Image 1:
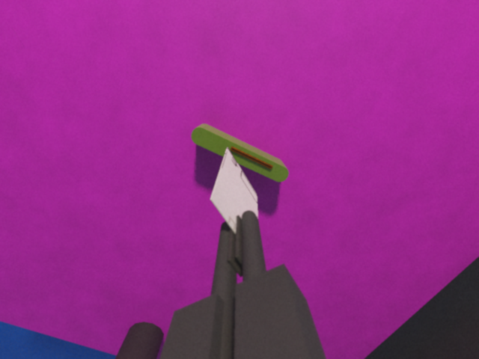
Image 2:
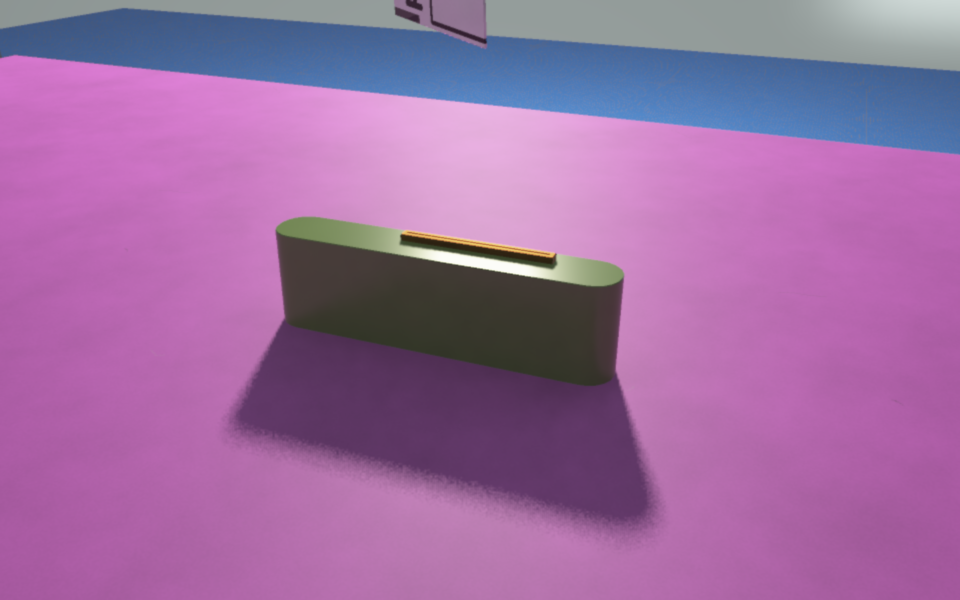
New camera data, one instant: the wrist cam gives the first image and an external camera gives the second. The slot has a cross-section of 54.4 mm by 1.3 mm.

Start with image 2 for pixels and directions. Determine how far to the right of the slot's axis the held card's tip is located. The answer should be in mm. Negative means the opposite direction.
-12.8

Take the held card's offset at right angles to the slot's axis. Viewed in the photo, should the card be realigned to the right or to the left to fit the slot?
Right

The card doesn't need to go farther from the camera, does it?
No, it doesn't.

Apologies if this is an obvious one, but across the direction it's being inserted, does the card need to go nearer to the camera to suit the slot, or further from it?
nearer

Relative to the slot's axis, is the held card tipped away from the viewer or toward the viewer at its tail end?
Toward

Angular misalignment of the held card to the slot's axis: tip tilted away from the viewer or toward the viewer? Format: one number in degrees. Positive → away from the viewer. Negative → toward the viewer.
6

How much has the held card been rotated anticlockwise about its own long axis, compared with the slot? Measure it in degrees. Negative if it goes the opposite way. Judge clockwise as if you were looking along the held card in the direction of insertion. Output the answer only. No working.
-35

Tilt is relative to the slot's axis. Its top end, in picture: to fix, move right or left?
right

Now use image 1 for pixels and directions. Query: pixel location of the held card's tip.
(242, 172)

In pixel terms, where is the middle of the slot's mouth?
(251, 158)

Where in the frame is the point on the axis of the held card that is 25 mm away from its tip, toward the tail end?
(241, 185)

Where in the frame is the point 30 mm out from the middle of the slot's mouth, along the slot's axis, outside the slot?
(253, 165)

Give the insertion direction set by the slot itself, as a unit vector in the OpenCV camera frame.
[0.00, -0.35, 0.94]

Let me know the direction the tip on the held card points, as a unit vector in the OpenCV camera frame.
[0.05, -0.44, 0.90]

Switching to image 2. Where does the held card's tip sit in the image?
(437, 30)

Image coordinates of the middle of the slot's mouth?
(476, 243)

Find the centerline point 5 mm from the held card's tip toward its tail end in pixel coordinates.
(436, 14)

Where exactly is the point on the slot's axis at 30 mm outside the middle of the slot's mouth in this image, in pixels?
(477, 161)

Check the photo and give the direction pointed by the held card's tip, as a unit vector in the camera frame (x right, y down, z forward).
[0.03, 0.85, 0.53]

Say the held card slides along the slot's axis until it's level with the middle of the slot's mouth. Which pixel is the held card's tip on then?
(440, 237)

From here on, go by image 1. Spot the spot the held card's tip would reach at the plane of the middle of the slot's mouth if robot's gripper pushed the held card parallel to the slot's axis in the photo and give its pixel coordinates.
(241, 153)
